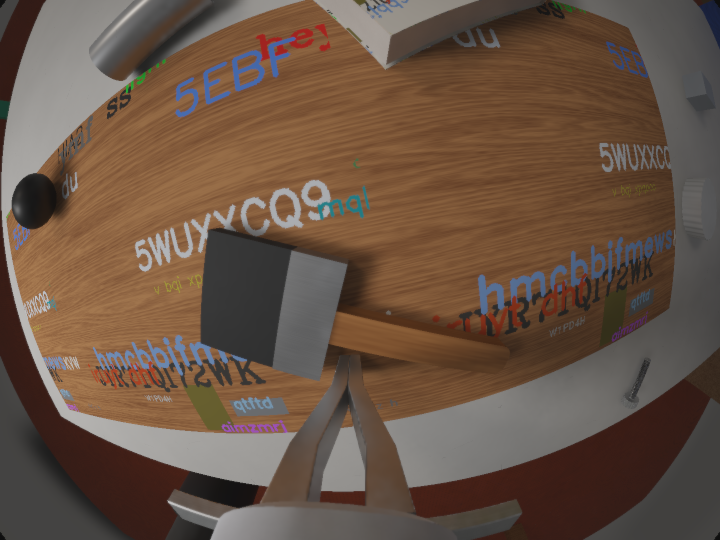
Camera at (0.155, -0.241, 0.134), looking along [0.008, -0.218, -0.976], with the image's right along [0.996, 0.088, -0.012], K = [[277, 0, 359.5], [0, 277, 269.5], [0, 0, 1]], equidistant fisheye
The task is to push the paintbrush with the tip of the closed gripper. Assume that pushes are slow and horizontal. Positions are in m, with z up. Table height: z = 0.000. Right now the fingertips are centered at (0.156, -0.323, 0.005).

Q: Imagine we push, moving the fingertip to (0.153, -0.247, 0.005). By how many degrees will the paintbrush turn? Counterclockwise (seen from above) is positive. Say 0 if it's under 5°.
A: 50

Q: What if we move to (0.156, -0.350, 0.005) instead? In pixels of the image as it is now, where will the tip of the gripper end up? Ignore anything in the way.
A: (347, 402)
